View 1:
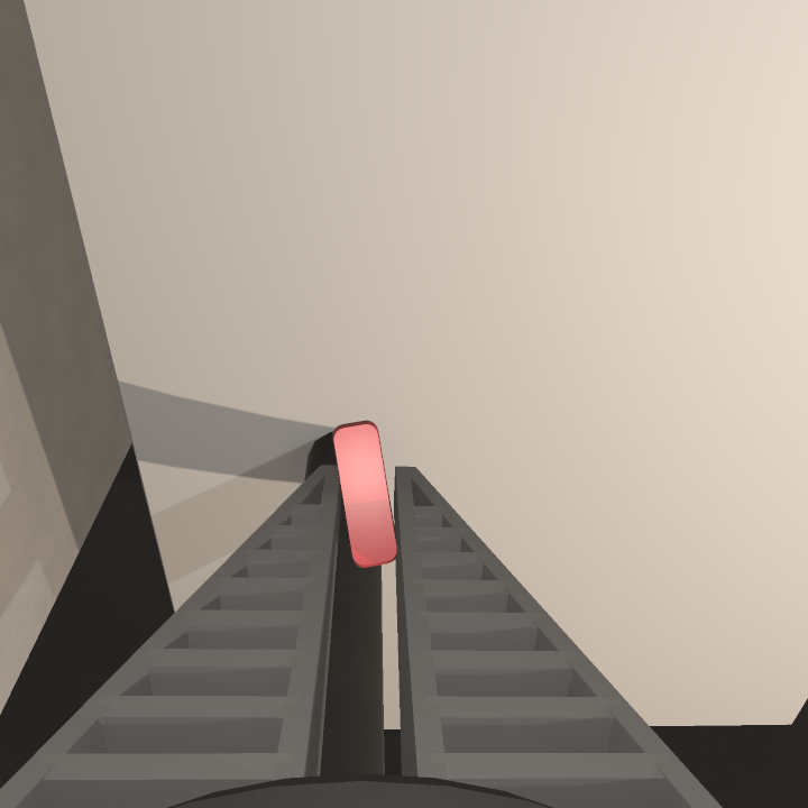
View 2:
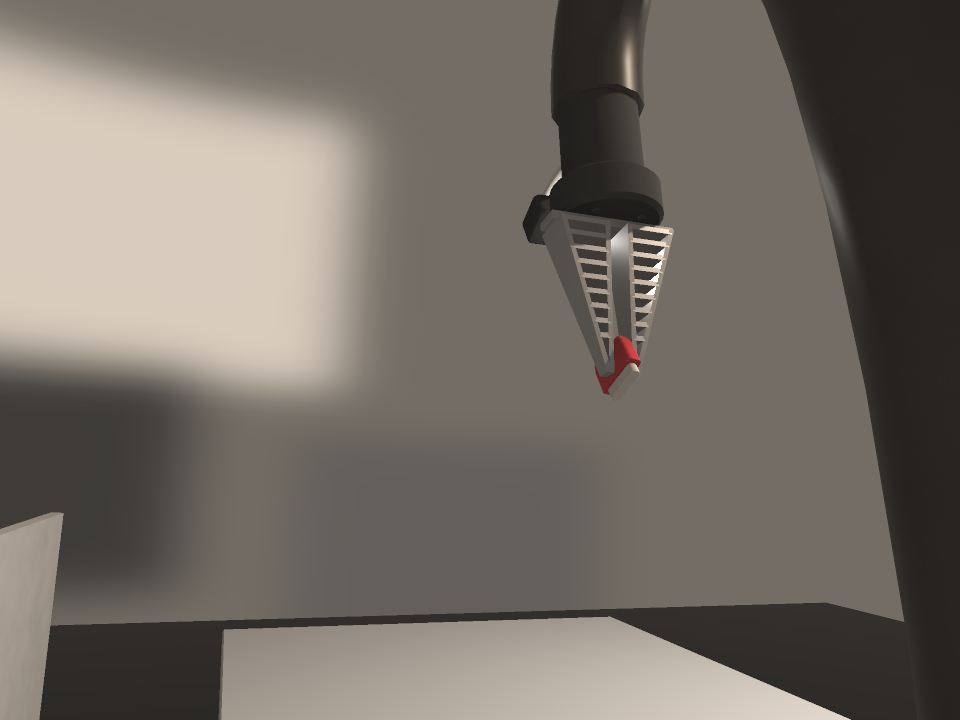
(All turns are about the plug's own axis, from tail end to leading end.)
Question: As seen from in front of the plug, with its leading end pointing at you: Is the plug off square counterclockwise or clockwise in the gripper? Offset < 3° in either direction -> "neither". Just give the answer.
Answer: clockwise

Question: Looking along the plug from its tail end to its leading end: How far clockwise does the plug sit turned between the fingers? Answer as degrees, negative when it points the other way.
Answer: -11

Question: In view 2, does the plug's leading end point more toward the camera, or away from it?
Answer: toward
